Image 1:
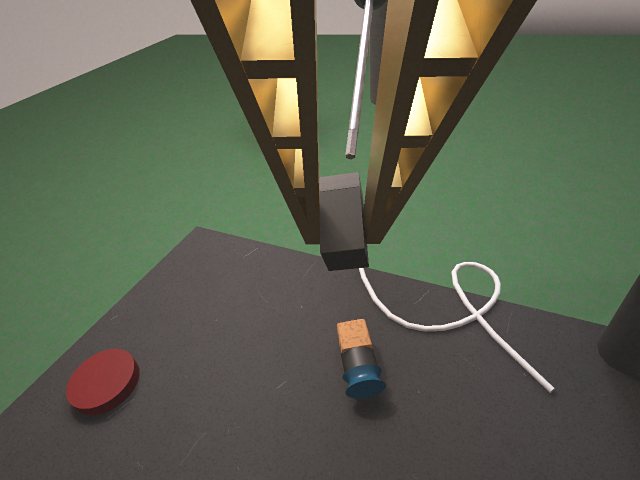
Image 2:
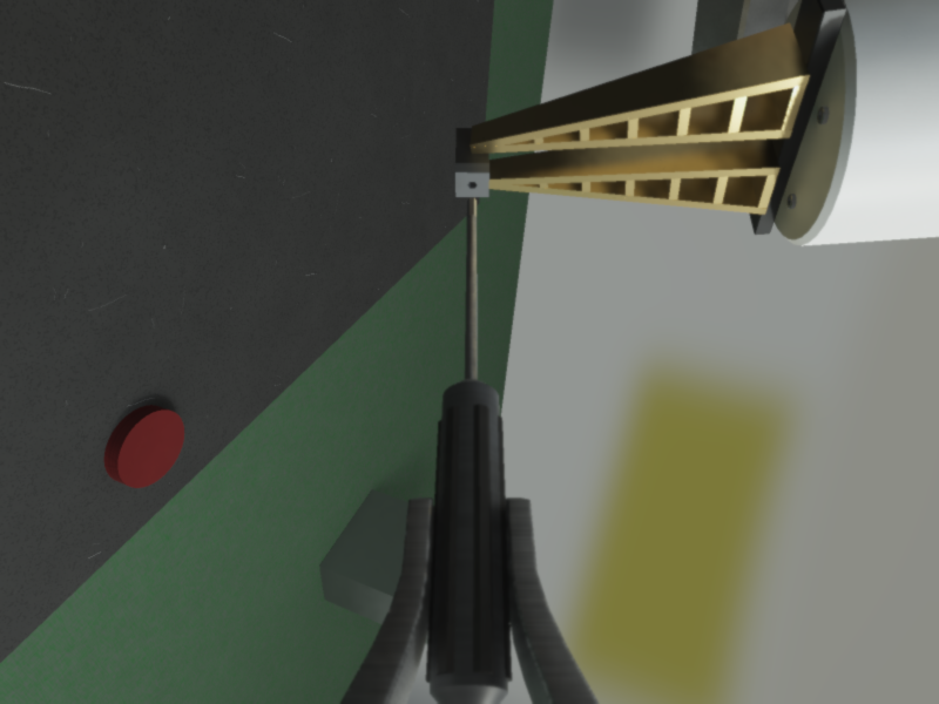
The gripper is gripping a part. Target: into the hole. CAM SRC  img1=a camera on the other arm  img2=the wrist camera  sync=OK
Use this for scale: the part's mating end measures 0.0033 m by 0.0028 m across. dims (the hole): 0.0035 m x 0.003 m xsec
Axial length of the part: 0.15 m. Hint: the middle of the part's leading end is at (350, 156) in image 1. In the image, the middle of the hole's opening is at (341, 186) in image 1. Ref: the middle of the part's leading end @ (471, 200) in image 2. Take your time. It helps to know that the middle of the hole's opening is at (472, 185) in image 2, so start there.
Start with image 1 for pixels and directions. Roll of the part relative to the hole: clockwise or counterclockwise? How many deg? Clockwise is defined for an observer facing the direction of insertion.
Unclear from this view: somewhere between 14 degrees clockwise and 16 degrees counterclockwise. I'd look again from closer, or from another side.
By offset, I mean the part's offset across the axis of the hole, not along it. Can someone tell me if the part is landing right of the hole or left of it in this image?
It's landing right of it.
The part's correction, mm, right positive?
-3.1 mm
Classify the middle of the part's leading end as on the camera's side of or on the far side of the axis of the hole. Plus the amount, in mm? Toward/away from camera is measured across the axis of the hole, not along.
camera's side, 0.2 mm
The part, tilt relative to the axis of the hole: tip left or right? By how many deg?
left, 9 degrees
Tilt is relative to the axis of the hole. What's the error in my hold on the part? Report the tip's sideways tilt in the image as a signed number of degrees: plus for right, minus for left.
-9°
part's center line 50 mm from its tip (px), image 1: (363, 47)
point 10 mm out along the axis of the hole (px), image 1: (340, 160)
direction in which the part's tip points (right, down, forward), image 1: [-0.13, 0.89, -0.44]
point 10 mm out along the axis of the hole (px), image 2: (472, 205)
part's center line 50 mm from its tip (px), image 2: (471, 305)
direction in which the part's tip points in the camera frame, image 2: [0.01, -0.76, 0.64]
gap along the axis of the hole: 10.9 mm
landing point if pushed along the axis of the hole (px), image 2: (471, 178)
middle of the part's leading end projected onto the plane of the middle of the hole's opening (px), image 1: (352, 185)
